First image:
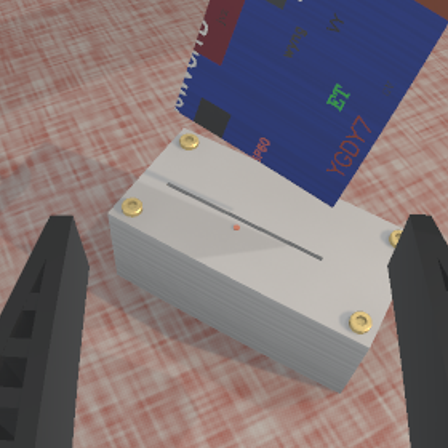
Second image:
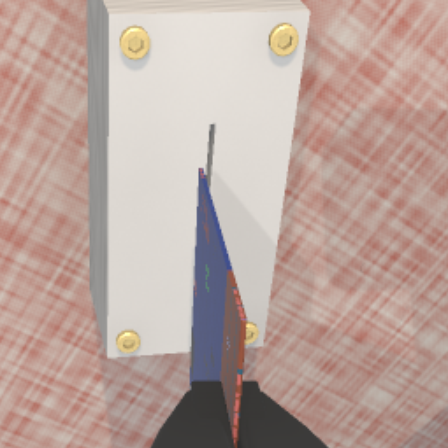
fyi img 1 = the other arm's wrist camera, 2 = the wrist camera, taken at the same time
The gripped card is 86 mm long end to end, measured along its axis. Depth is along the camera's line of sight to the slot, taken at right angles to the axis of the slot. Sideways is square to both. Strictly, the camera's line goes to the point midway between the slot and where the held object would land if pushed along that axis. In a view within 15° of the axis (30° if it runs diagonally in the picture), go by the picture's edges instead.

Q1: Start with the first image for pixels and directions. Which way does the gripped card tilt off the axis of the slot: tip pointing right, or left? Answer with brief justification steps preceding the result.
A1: Tip at [252, 157]
50 mm back along its center line: [319, 12]
If it were straight, that would be at [272, 9]
The difference has a component of 47.8 px right
At about 4.31 px/mm, that's 47.8 / 4.31 = 11.1 mm
Its back end leans asin(11.1 / 50) = 13° that way, so its tip points left
=> left

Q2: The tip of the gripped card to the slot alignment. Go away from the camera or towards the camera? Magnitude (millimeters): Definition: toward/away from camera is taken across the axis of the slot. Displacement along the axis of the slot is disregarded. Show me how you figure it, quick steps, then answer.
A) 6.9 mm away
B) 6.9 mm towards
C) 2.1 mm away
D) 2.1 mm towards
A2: The first image: tip at [252, 157], slot at [242, 220]
The second image: tip at [195, 284], slot at [204, 231]
Let g be the gap along the axis, d the offset away from the first image's camera, and s the offset to the right in the first image
s ≈ 0.5 mm
In the first image it looks 18.2 mm out along the axis: 0.61 g + 0.8 d = 18.2
In the second image it looks -6.9 mm across the axis (right is positive): -1.0 d + 0.07 s = -6.9
Solving: g = 20.7 mm, d = 6.9 mm
=> B

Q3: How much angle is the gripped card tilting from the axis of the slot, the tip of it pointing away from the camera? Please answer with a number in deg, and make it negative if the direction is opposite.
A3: -4

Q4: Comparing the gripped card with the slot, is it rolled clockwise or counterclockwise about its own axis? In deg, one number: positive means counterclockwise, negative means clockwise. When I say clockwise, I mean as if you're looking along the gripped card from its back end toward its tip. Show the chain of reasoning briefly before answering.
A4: Across its tip, its midline runs from [178, 111] to [328, 204]
Matched to the slot, that would run from [178, 111] to [328, 204]
So it's rolled about 0°
=> 0
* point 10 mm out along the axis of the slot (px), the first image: [244, 199]
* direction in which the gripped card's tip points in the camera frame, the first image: [-0.28, 0.63, 0.72]
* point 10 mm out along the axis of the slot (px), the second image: [212, 251]
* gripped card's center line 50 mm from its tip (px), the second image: [213, 378]
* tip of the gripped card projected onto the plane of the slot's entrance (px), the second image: [177, 241]
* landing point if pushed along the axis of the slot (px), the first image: [246, 203]
